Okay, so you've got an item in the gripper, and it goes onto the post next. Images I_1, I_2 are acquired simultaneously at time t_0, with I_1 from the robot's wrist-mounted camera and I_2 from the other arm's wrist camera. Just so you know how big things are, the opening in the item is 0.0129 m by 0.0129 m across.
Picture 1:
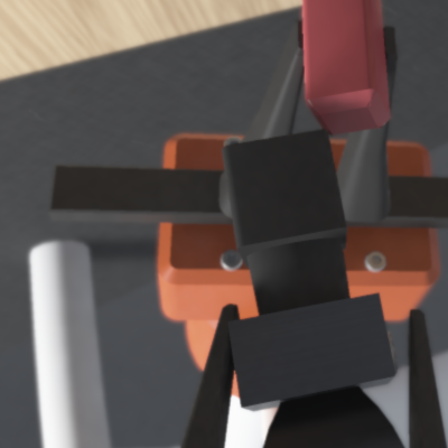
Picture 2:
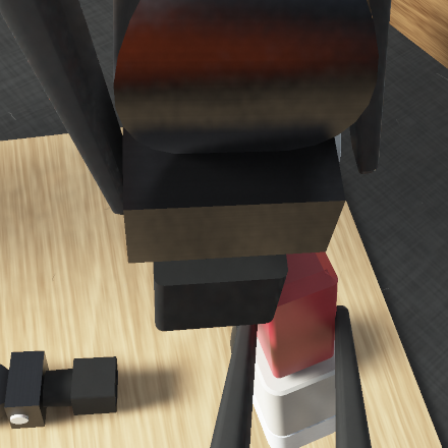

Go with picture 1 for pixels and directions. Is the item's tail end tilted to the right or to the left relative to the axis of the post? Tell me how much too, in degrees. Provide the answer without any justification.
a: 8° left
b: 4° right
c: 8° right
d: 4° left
c
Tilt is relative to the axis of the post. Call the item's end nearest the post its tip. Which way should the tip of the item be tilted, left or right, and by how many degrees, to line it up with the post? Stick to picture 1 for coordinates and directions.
Right, 8 degrees
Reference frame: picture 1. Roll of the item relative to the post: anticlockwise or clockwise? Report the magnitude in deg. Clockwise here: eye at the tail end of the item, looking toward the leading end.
Clockwise, 15°
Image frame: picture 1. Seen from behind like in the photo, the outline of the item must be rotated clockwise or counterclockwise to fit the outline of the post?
counterclockwise
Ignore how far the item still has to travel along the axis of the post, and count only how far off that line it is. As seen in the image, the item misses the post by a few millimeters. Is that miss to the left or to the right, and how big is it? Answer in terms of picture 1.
To the left, 11.9 mm
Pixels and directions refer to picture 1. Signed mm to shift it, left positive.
-11.9 mm
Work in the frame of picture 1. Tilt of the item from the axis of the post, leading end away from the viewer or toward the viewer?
Toward
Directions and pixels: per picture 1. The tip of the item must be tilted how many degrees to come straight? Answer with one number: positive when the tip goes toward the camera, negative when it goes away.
-7°
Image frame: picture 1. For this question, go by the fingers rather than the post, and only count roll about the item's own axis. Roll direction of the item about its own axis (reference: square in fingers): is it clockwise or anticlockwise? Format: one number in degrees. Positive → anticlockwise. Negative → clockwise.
-1
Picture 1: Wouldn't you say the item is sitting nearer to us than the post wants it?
No
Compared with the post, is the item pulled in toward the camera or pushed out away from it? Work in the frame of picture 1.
Pushed out
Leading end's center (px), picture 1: (277, 153)
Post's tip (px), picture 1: (349, 121)
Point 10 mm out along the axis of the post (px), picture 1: (352, 177)
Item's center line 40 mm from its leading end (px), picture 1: (321, 399)
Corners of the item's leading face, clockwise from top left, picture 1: (220, 145), (327, 127), (328, 159), (232, 176)
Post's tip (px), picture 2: (290, 258)
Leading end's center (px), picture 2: (212, 273)
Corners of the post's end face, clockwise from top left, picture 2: (253, 245), (306, 226), (328, 271), (273, 292)
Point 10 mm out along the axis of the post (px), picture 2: (289, 222)
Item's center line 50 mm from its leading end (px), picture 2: (237, 57)
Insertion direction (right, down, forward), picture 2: [-0.02, 0.62, 0.78]
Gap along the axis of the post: 3.7 mm
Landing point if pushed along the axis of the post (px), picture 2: (214, 285)
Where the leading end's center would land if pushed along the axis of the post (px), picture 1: (277, 133)
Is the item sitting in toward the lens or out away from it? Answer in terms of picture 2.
in
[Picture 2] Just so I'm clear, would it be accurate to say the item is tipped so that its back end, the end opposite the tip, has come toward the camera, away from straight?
Yes
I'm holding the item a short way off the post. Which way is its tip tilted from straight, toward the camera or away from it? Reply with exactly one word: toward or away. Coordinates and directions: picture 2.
away
